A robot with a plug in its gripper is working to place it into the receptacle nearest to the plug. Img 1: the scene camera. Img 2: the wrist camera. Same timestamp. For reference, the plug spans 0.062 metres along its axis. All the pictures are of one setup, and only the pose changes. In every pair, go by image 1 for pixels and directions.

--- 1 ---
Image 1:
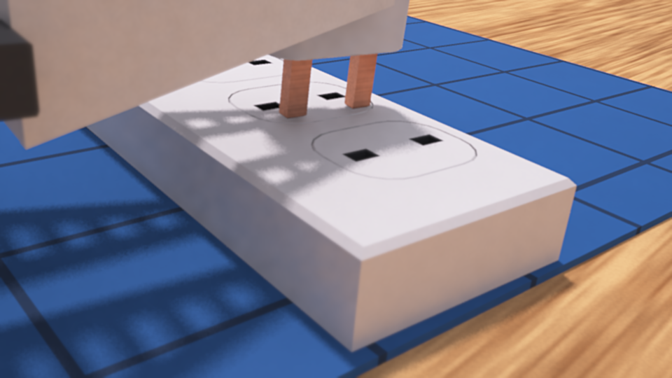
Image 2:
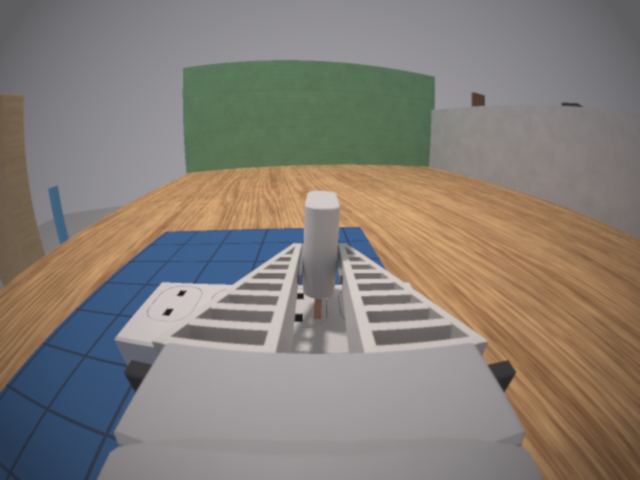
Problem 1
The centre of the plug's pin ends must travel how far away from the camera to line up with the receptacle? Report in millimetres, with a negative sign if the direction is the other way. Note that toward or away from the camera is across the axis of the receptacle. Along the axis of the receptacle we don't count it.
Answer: 8
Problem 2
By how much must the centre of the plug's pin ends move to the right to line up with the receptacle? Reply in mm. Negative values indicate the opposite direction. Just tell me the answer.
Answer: -7
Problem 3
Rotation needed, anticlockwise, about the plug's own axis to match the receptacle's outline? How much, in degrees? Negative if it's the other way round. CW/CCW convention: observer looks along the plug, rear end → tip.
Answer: 2
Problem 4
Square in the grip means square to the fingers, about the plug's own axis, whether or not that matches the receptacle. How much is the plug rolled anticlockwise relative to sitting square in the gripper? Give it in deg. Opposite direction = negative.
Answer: 0
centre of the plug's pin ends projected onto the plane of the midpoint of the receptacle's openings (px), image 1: [325, 112]
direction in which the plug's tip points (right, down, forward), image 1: [-0.12, 0.89, 0.44]

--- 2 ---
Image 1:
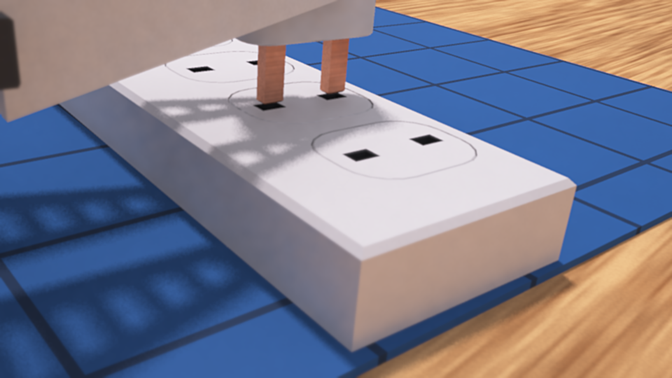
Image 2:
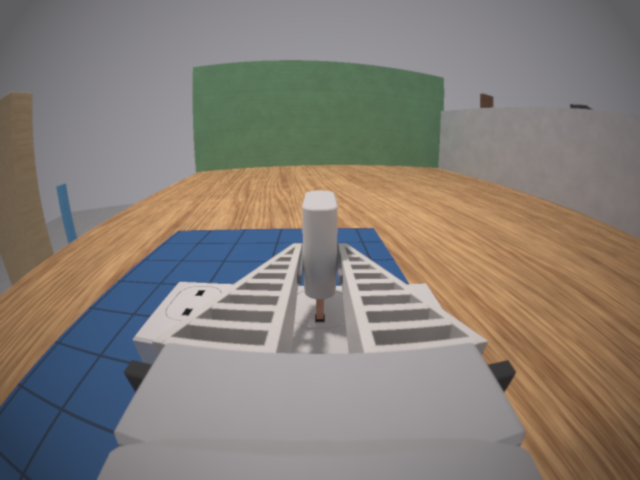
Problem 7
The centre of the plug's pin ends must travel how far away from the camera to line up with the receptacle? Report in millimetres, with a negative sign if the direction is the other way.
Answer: 0
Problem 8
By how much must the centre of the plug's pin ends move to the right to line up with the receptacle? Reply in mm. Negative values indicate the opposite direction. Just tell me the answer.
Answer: 0
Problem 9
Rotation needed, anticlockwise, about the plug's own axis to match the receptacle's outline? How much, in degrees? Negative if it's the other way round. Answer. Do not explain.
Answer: 0
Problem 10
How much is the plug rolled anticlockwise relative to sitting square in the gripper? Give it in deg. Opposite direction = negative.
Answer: 0
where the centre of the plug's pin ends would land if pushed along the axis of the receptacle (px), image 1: [301, 100]
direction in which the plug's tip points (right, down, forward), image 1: [-0.08, 0.90, 0.42]

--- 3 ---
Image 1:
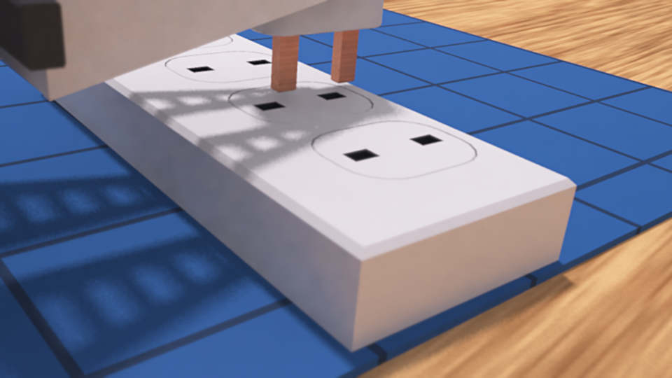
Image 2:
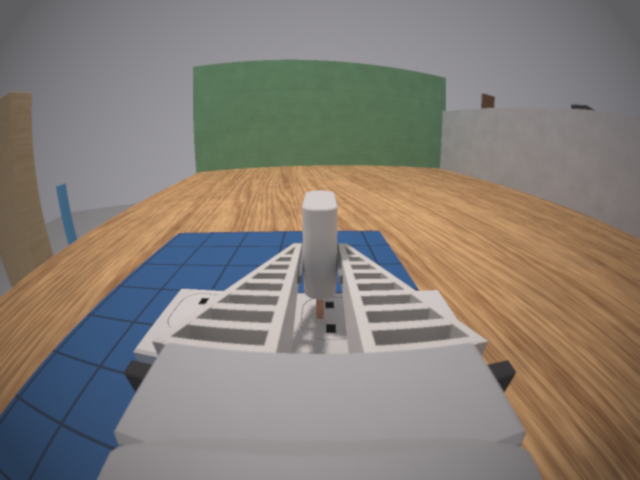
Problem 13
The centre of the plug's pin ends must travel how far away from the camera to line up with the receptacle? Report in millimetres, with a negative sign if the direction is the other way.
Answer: -10
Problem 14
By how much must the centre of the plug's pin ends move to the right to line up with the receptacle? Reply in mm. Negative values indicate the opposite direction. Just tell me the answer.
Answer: -3
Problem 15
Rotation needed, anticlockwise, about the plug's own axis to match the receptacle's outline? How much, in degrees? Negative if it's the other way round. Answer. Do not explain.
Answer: 0
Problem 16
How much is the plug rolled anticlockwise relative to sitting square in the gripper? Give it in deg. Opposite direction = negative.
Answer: 0
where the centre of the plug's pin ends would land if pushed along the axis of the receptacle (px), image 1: [313, 91]
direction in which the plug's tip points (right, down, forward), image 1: [-0.08, 0.90, 0.42]
